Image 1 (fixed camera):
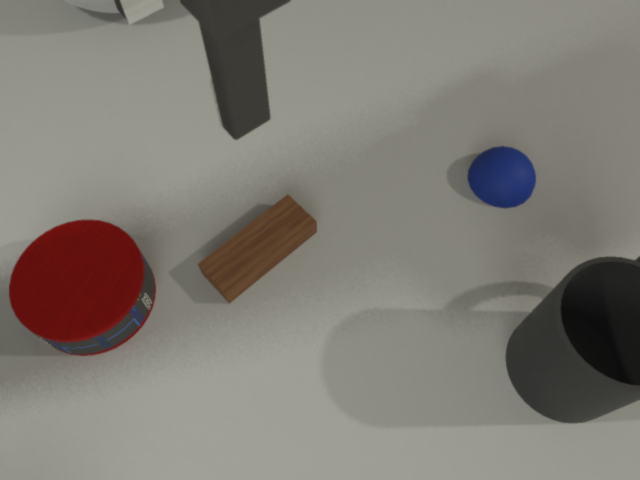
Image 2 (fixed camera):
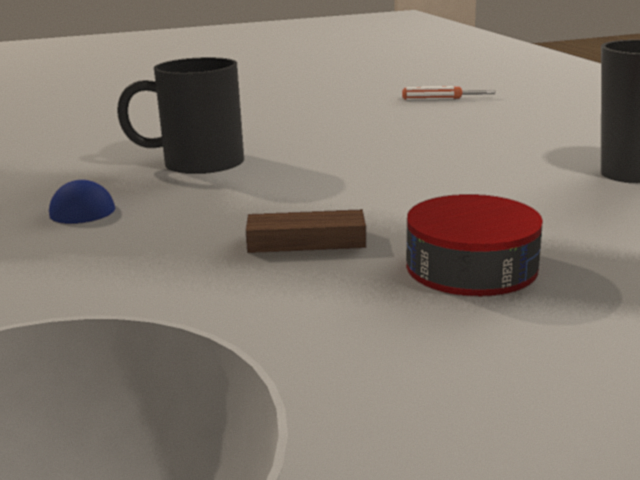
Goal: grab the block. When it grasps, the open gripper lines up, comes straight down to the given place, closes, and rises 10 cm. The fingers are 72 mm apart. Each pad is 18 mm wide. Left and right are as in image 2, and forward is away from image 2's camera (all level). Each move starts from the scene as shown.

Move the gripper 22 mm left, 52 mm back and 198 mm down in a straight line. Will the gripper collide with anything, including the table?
Yes

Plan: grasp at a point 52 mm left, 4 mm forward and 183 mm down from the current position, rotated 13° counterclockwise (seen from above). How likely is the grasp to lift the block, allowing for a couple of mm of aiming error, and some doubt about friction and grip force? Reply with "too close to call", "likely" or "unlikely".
likely

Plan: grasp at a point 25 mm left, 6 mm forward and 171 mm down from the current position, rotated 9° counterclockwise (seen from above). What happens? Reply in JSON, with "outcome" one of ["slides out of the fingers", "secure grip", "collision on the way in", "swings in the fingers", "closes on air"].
{"outcome": "closes on air"}

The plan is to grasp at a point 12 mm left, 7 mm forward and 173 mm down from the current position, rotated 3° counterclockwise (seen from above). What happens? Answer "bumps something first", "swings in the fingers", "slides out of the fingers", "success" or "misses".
misses

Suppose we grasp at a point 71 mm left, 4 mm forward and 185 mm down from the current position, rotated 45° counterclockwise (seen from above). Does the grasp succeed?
No.

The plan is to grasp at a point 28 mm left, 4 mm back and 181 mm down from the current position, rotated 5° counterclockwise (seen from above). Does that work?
Yes

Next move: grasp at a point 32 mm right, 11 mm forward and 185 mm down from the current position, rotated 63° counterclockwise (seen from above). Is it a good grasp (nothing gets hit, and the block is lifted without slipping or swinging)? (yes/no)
no

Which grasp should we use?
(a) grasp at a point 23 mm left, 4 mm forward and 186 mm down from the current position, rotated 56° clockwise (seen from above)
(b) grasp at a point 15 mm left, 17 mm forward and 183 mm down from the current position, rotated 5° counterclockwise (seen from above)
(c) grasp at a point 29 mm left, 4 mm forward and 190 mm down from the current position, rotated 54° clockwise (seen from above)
(b)

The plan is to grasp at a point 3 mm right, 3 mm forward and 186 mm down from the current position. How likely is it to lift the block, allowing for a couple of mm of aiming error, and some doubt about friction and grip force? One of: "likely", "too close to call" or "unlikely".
likely
